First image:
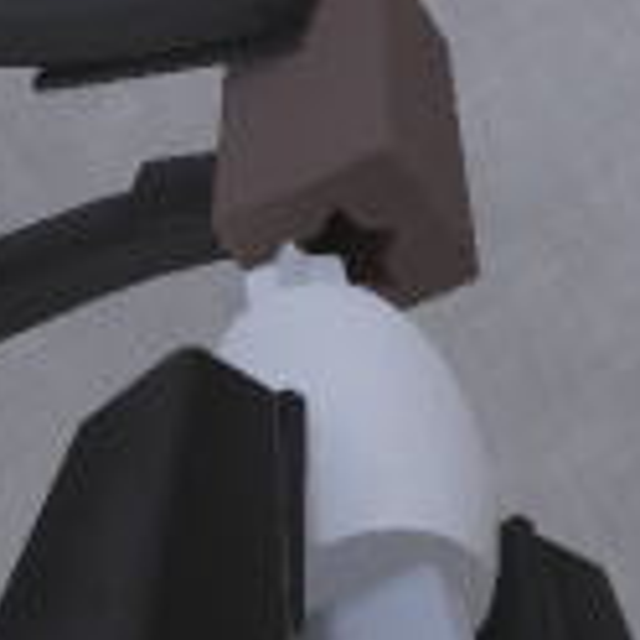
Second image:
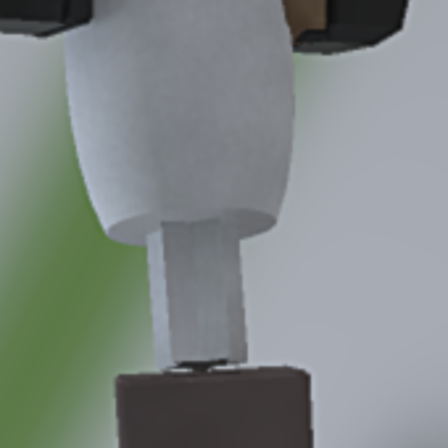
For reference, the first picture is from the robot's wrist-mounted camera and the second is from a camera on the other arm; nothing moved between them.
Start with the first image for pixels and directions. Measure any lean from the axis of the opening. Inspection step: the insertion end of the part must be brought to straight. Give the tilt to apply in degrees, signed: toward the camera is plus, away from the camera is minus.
5°
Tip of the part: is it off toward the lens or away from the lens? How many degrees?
Away from the lens, 5°
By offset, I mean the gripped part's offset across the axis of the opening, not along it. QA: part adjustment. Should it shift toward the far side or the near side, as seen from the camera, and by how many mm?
Near side, 1.5 mm
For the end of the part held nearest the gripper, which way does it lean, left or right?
right
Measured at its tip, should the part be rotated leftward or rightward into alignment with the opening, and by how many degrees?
Rightward, 8°
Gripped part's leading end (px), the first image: (293, 276)
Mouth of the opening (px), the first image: (346, 254)
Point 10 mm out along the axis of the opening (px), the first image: (349, 342)
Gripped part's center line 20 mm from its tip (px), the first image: (334, 443)
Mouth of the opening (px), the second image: (207, 372)
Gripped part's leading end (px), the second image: (202, 364)
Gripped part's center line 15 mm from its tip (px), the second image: (187, 174)
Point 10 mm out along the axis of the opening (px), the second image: (200, 246)
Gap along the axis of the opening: 0.7 mm
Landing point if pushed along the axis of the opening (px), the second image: (202, 374)
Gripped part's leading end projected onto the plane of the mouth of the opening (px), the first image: (294, 270)
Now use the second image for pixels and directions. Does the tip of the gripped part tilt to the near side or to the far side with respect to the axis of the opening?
Near side
